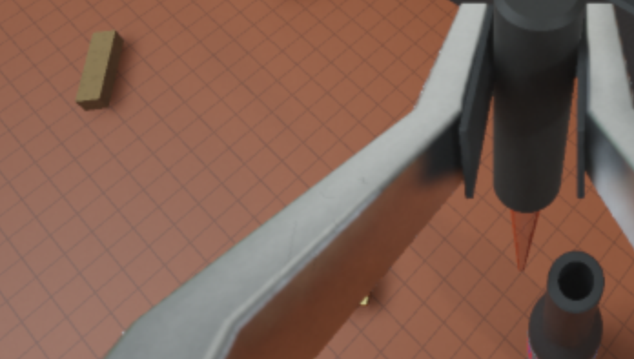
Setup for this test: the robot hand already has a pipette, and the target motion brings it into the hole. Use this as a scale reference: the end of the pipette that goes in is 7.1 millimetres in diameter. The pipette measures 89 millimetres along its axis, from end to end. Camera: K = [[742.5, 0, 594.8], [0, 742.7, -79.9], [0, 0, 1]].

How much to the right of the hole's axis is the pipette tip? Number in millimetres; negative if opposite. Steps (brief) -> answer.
Leading end at (521, 268), hole at (576, 280)
Gap along the axis ≈ 2.7 mm
Pushed straight in, it lands at (521, 271)
Its miss has a component of 55.2 px to the left
Scale that way ≈ 4.7 px/mm
Offset = 55.2 / 4.7 = 11.7 mm
=> -11.7

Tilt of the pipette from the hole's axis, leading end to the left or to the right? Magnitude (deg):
Left, 1°

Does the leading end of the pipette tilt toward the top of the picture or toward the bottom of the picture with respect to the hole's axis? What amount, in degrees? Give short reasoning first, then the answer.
Leading end at (521, 268)
50 mm back along its center line: (529, 145)
If it were straight, that would be at (520, 184)
The difference has a component of 39.9 px toward the top of the picture
At about 6.11 px/mm, that's 39.9 / 6.11 = 6.5 mm
Its rear end leans asin(6.5 / 50) = 7° that way, so its leading end points toward the bottom of the picture
=> Down, 7°

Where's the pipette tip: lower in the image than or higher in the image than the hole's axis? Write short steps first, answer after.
Leading end at (521, 268), hole at (576, 280)
Gap along the axis ≈ 2.7 mm
Pushed straight in, it lands at (521, 271)
Its miss has a component of 7.9 px toward the top of the picture
Scale that way ≈ 5.06 px/mm
Offset = 7.9 / 5.06 = 1.6 mm
=> Higher

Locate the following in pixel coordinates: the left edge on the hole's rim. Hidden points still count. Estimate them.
(557, 280)

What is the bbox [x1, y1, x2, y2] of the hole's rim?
[557, 261, 594, 300]

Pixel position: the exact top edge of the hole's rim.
(576, 261)

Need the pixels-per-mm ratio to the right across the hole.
4.7

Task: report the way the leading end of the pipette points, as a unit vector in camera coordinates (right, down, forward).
[-0.10, 0.72, 0.68]
